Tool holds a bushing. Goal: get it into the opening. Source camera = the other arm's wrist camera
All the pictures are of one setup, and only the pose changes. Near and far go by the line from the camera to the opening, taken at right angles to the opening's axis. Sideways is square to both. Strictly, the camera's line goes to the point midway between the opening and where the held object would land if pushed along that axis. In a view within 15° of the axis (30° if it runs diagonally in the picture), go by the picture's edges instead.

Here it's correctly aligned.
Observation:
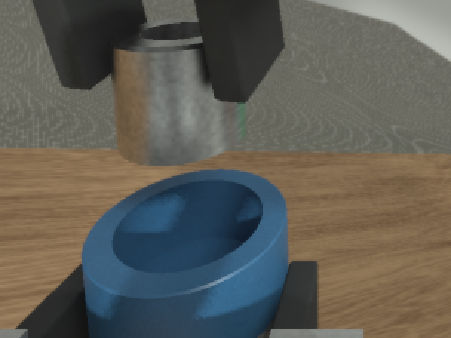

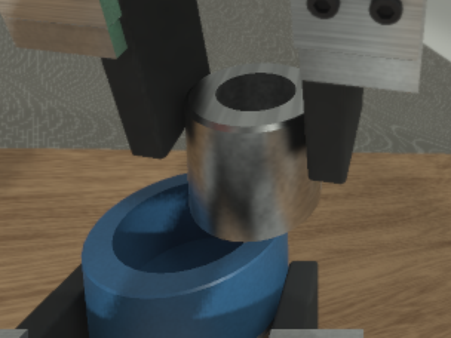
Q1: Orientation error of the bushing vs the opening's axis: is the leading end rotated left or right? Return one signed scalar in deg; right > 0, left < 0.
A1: -1
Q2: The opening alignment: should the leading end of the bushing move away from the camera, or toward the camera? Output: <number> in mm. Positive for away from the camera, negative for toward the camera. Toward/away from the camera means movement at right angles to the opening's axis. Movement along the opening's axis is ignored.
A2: 11.4
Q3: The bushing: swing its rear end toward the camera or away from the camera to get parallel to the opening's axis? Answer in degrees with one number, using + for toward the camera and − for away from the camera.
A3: -7
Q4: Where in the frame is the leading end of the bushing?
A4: [257, 190]
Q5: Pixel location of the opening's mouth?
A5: [191, 219]

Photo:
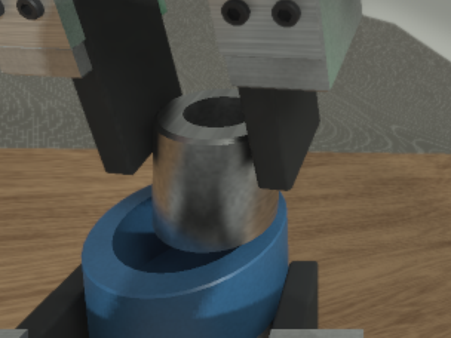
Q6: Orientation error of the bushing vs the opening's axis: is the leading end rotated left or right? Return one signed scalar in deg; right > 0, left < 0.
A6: -4
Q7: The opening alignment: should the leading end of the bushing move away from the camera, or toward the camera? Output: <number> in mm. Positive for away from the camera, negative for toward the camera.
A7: 2.9
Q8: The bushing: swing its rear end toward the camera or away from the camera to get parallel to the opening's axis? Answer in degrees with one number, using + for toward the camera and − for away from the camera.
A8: -2
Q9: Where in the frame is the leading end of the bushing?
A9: [217, 209]
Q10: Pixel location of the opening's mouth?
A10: [191, 219]

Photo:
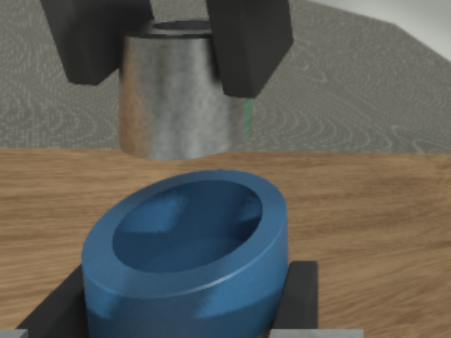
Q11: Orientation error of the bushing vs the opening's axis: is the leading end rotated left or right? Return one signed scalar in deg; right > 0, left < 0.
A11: -3
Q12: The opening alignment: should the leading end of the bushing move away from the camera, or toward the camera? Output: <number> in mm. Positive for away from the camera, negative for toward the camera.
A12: 3.4
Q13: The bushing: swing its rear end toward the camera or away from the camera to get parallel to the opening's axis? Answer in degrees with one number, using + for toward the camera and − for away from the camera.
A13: 5
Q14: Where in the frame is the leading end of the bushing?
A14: [189, 133]
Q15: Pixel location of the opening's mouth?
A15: [191, 219]

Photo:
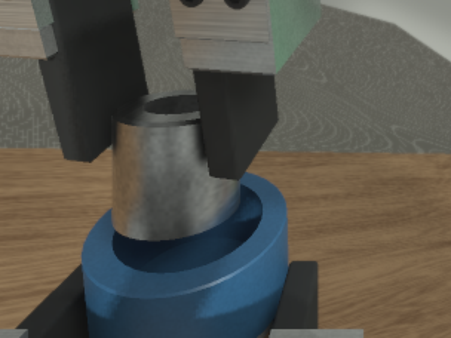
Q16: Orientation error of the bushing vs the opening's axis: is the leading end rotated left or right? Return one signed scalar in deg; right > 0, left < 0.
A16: -4
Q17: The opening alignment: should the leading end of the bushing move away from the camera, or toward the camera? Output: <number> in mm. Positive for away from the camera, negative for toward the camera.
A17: -1.2
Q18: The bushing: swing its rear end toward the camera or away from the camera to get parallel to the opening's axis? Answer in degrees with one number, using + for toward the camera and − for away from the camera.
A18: 6
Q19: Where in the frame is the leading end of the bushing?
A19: [179, 206]
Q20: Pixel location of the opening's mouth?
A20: [191, 219]

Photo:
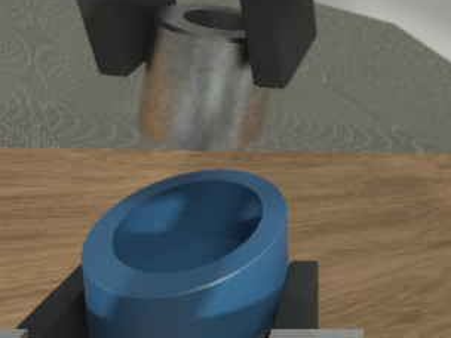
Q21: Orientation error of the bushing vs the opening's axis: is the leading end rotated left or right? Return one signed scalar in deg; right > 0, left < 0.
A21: -11
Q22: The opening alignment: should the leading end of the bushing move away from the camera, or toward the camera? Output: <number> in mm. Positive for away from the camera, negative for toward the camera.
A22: -0.4
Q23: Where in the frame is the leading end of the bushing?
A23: [203, 119]
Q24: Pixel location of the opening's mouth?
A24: [191, 219]

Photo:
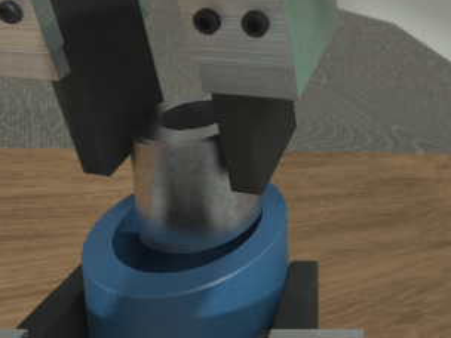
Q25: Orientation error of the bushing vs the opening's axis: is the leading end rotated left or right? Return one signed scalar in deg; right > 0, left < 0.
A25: 1
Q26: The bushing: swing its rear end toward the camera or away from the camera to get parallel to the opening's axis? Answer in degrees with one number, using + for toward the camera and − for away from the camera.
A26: 1
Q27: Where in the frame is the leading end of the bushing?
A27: [203, 211]
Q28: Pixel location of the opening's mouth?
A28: [191, 219]

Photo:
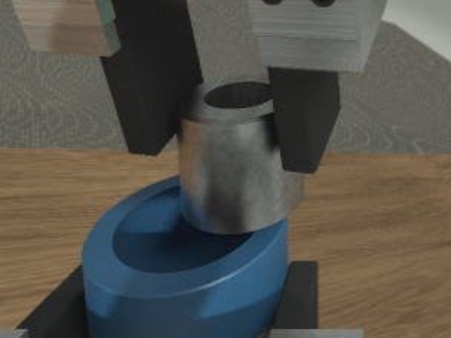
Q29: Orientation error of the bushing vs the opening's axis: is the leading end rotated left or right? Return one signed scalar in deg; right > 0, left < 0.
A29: 0
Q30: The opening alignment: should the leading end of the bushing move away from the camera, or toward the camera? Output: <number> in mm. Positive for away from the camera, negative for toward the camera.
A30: 4.2
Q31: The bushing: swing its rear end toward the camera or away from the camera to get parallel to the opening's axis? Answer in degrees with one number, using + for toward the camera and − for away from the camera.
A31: 0
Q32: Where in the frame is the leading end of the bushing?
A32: [245, 193]
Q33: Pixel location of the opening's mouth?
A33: [191, 219]
